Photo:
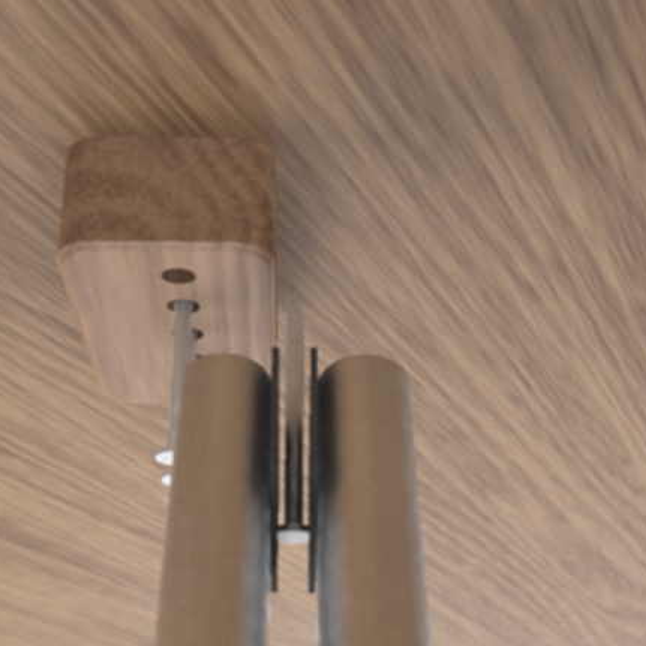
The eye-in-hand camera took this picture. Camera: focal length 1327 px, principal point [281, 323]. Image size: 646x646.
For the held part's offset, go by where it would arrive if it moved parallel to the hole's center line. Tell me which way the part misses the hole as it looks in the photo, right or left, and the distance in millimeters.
Right, 15.6 millimeters
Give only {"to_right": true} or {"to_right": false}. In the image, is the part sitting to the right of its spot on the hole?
{"to_right": true}
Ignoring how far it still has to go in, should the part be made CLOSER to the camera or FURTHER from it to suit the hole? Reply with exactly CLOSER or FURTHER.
CLOSER
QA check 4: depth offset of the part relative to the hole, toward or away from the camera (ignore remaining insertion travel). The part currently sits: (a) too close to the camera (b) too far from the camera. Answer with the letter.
b
